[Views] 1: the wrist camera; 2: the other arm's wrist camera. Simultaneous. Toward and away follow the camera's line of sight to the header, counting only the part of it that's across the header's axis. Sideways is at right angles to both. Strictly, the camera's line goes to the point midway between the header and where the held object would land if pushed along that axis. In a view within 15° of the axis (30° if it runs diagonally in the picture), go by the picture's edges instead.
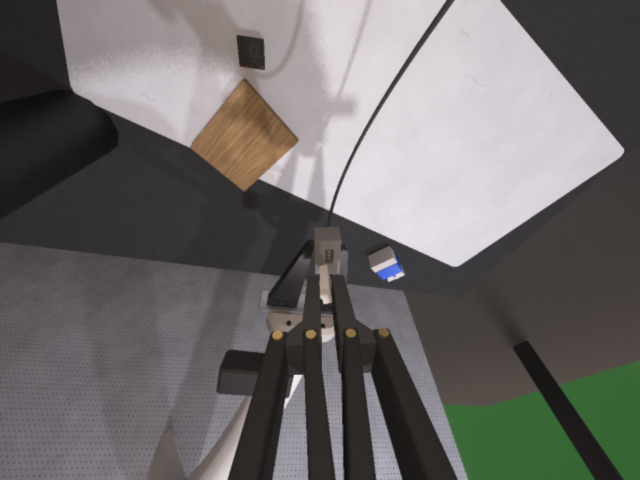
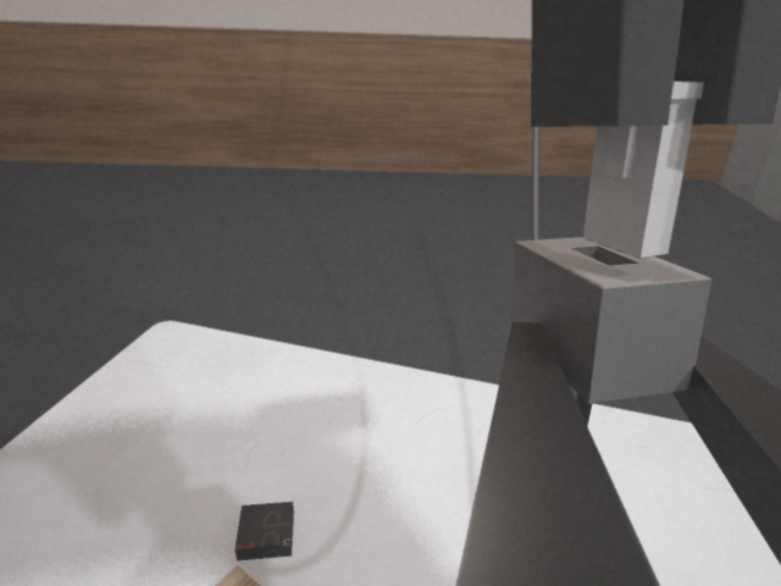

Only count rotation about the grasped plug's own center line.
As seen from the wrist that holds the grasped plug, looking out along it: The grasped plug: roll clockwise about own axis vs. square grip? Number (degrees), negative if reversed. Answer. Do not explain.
-11
